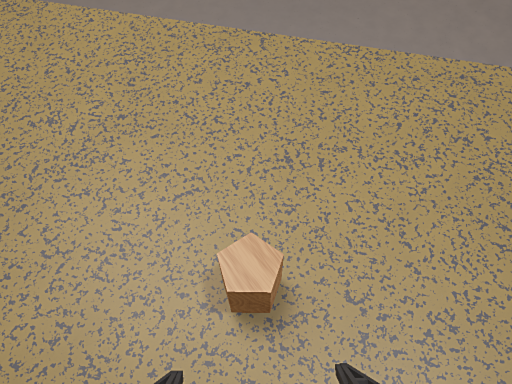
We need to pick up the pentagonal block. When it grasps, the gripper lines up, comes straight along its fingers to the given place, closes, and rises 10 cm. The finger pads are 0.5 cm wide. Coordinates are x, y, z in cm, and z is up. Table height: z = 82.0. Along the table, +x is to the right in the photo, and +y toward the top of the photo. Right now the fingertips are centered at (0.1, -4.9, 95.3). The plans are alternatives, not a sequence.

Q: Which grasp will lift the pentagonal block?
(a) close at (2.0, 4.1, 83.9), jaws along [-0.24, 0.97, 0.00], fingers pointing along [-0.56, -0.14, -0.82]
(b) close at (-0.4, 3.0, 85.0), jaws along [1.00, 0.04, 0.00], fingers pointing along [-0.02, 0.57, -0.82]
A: (b)

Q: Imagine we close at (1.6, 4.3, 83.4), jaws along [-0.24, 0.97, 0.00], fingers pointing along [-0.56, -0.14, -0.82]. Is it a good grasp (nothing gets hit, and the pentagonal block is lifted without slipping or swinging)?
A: No.

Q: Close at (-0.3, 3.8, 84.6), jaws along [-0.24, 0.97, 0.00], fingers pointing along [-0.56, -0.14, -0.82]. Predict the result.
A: It's held firmly, and lifts cleanly.

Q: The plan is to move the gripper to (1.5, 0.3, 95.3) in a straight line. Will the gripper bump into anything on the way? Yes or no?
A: No

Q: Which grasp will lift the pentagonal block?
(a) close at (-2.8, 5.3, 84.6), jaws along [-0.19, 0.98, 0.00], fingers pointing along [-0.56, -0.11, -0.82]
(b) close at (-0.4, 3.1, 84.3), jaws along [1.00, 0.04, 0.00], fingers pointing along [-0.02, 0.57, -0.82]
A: (b)

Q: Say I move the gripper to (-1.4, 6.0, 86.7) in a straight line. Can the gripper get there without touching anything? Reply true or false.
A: true
